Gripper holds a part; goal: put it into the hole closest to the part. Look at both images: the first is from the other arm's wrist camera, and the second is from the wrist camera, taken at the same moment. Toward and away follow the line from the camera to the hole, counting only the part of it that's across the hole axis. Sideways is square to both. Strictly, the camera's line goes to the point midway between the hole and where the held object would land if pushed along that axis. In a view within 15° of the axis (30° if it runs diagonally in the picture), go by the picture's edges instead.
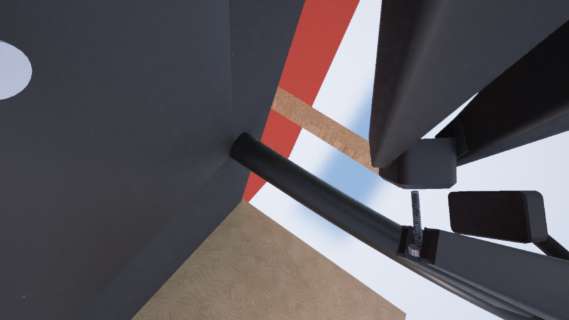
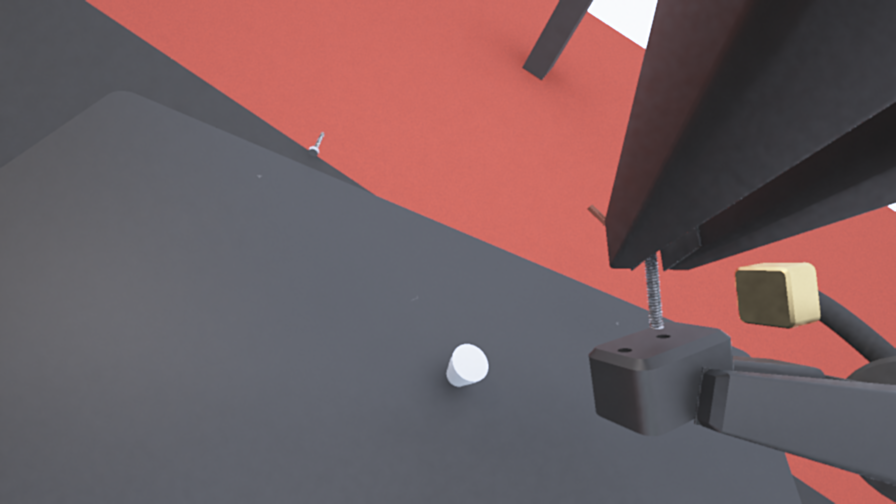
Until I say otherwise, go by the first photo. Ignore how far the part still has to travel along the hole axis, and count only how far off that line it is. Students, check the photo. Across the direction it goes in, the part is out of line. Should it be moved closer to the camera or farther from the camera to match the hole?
Closer

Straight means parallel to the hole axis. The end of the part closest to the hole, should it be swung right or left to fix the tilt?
It should be swung right.

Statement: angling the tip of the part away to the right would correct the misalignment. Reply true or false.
true

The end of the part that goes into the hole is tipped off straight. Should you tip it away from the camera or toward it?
away
